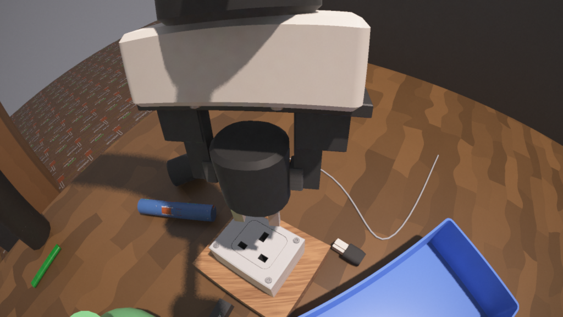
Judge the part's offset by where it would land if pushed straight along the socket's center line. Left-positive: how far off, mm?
-7.7 mm
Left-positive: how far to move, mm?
7.7 mm
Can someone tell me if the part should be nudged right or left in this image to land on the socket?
It should be nudged left.
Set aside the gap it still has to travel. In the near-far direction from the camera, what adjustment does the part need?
Move it farther from the camera.
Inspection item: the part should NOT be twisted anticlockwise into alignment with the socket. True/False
True
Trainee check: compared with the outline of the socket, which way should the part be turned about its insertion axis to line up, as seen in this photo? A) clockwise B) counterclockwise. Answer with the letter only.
A
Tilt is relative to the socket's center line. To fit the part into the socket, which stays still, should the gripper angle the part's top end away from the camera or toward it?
Angle the top end 2 degrees toward the camera.
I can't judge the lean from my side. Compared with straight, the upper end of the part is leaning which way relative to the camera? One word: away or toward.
away
